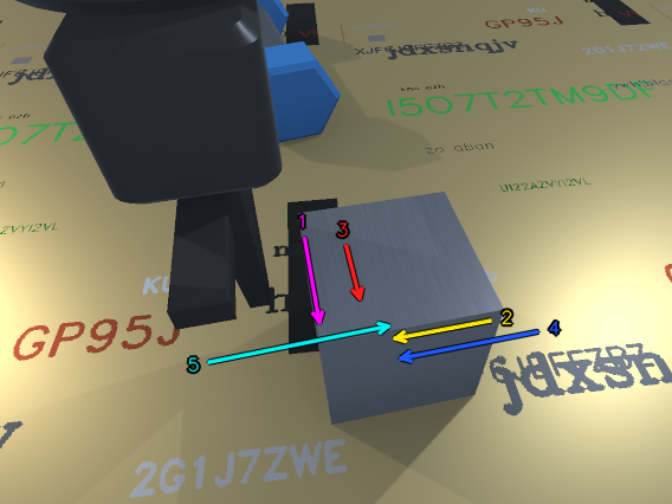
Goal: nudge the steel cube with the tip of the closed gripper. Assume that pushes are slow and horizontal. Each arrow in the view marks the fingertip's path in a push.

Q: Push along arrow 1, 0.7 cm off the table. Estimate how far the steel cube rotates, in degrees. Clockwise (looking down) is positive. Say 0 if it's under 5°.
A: -33
